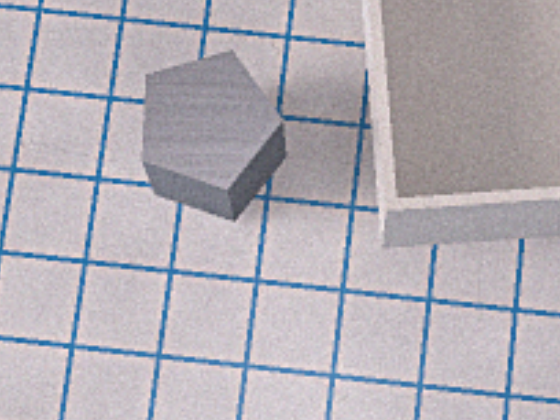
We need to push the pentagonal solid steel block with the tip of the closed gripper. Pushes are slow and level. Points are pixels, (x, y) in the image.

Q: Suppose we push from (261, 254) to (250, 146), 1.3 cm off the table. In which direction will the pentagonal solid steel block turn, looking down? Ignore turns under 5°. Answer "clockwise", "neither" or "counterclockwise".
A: counterclockwise

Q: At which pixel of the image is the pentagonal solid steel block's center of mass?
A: (210, 137)

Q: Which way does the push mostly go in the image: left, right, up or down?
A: up
